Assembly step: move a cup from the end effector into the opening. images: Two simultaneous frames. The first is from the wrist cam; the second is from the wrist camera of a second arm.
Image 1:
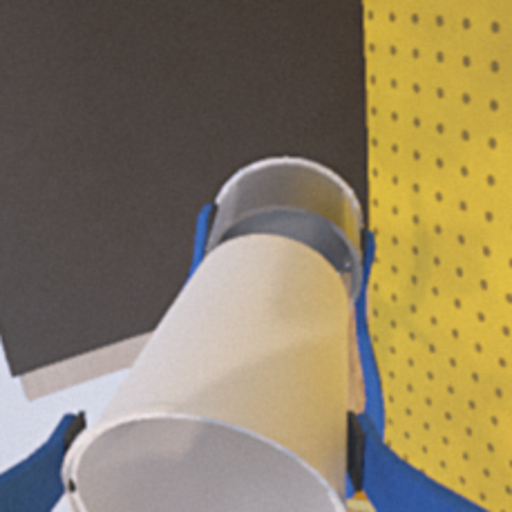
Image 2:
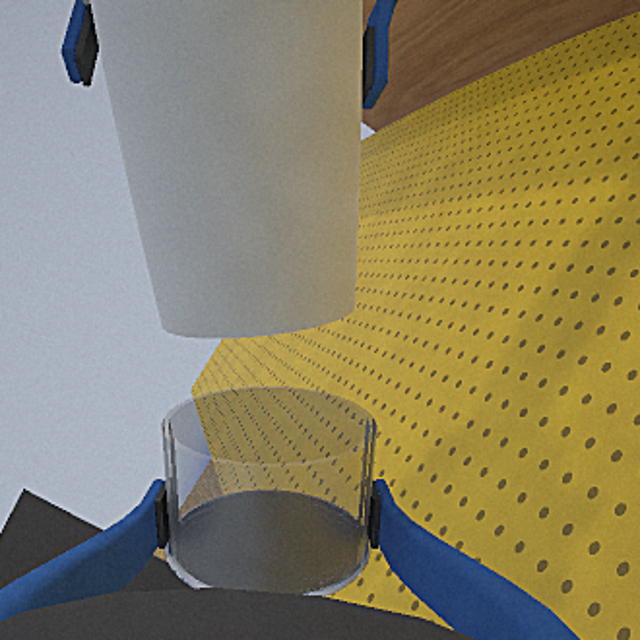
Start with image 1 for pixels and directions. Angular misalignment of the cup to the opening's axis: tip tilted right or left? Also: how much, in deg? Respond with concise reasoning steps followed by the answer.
Tip at (269, 303)
50 mm back along its center line: (230, 427)
If it were straight, that would be at (253, 427)
The difference has a component of 23.1 px left
At about 4.41 px/mm, that's 23.1 / 4.41 = 5.2 mm
Its back end leans asin(5.2 / 50) = 6° that way, so its tip points right
So: Right, 6°
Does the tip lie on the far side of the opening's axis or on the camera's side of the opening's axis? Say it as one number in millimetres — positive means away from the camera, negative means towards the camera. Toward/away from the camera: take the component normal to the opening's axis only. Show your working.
Image 1: tip at (269, 303), opening at (282, 276)
Image 2: tip at (258, 311), opening at (269, 419)
Let g be the gap along the axis, d the offset away from image 1's camera, and s the offset to the right in image 1
s ≈ -2.8 mm
In image 1 it looks 7.8 mm out along the axis: 0.53 g + 0.85 d + 0.01 s = 7.8
In image 2 it looks 24.8 mm out along the axis: 0.93 g - 0.37 d + 0.01 s = 24.8
Solving: g = 24.3 mm, d = -6.0 mm
So: -6.0
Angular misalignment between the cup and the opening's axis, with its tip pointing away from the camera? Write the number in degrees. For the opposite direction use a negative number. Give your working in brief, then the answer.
If it were straight, the cup would be seen about 34° from end-on
It's seen about 36° from end-on
Its back end leans 36 - 34 = 2° away from the camera, so its tip points towards the camera
So: -2
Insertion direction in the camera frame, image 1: [0.09, -0.69, 0.72]
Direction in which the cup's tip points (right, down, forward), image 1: [0.20, -0.69, 0.69]
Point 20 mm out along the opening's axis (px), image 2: (270, 335)
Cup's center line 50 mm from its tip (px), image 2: (236, 91)
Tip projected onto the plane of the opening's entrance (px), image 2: (257, 410)
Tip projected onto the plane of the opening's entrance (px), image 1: (275, 259)
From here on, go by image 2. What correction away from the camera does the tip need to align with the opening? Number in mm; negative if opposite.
-5.9
